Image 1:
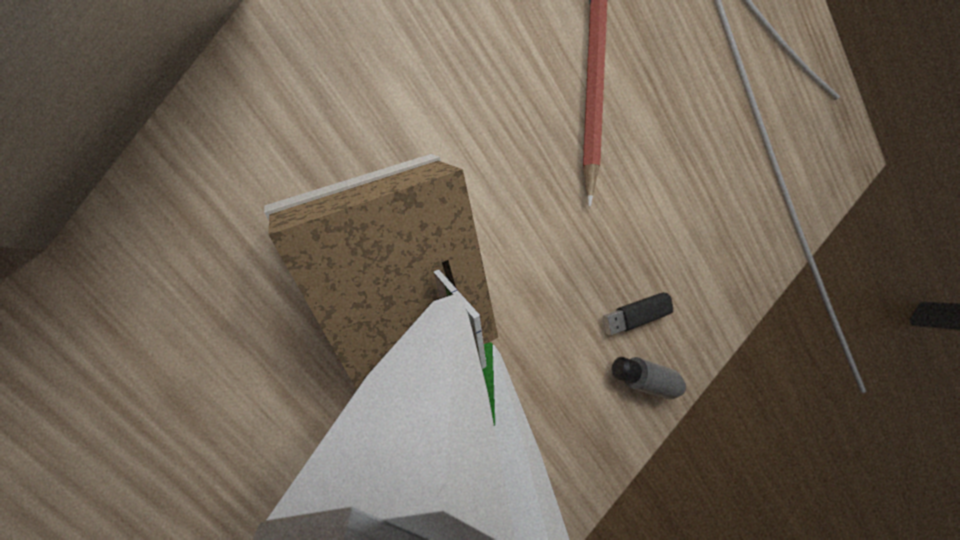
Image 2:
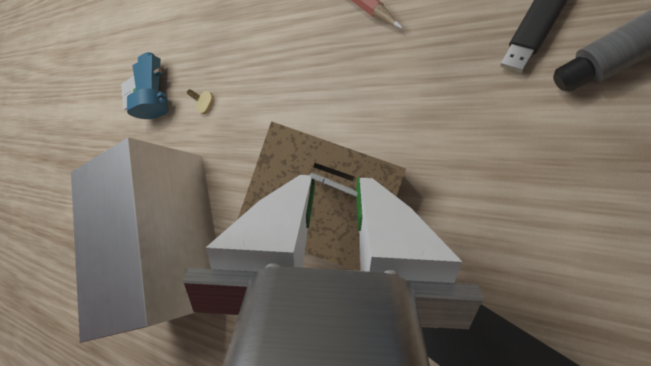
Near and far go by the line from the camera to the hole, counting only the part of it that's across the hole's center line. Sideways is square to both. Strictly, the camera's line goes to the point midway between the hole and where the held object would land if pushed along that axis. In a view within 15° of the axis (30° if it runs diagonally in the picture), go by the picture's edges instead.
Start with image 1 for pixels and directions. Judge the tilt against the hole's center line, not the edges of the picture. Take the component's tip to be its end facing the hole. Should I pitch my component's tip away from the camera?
Yes.
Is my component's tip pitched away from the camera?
No.
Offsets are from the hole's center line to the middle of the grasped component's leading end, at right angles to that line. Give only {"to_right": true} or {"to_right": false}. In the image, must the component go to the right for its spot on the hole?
{"to_right": true}
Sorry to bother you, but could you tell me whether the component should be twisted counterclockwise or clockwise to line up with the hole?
Counterclockwise
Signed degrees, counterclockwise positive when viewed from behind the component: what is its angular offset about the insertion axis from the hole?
-3.1
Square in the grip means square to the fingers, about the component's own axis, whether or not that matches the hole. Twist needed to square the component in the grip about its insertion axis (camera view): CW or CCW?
CCW
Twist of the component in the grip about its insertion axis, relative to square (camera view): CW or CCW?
CW
